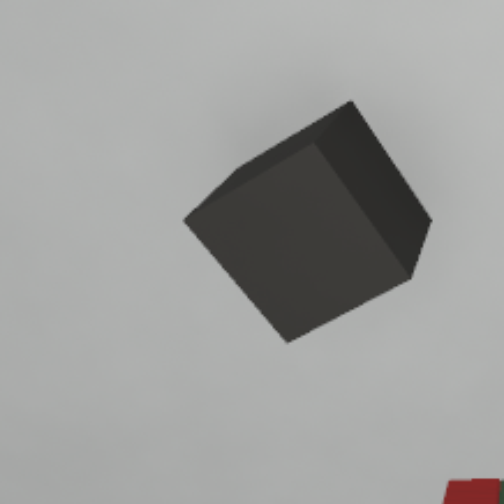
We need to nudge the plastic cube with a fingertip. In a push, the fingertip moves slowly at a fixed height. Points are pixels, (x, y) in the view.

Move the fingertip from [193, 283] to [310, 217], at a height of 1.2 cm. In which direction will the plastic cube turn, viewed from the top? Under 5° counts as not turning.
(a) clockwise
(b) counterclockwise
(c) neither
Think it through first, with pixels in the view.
In the view, it goes mostly right.
The center of mass is at [319, 220]. Projected to the push's height, it's at [329, 205].
The push's line passes through the center of mass.
Pushing right, through the center of mass, slides it with almost no turn.
Answer: c
